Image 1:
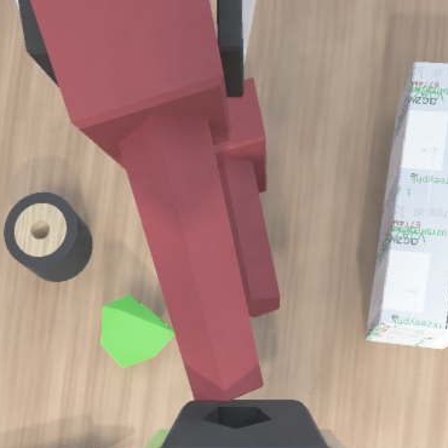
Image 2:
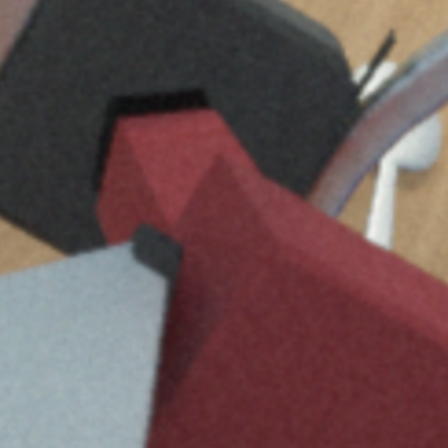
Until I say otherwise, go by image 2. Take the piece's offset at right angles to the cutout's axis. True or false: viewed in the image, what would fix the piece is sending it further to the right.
False

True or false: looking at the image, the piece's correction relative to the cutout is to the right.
False

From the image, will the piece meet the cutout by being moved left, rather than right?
Yes

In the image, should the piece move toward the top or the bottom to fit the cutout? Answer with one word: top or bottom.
top

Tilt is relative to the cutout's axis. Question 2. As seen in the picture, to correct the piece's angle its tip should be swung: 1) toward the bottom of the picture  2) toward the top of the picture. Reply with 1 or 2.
1

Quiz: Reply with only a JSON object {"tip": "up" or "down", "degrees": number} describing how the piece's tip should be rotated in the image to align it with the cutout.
{"tip": "down", "degrees": 6}

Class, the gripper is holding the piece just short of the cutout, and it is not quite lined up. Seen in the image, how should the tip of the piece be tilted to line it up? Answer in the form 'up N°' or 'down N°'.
down 6°

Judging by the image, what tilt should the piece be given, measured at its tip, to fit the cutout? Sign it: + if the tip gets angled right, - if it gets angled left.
12°
